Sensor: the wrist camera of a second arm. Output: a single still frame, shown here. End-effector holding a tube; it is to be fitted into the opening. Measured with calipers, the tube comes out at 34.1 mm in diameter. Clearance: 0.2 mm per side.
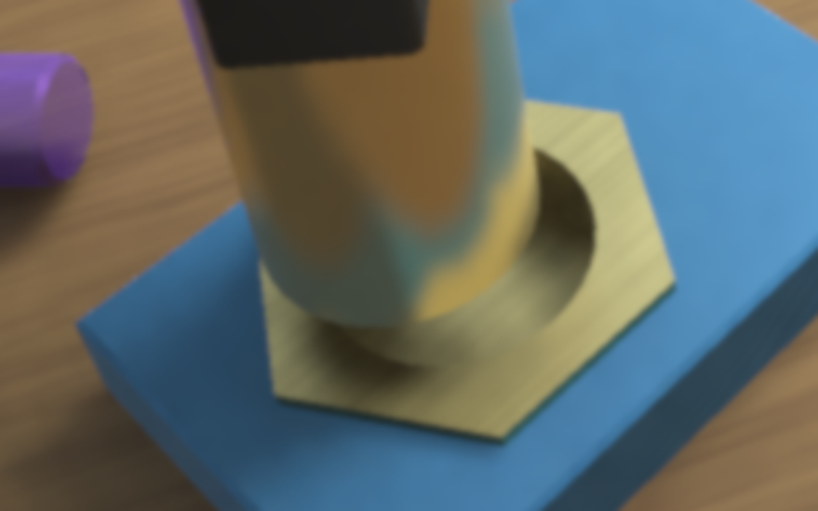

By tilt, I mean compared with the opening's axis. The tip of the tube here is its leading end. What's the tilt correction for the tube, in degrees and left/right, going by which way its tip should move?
2° right
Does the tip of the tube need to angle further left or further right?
Further right
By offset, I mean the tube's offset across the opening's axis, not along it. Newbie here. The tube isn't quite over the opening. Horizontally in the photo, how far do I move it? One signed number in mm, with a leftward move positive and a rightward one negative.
-5.8 mm
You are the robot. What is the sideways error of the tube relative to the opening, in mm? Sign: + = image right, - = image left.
-5.8 mm
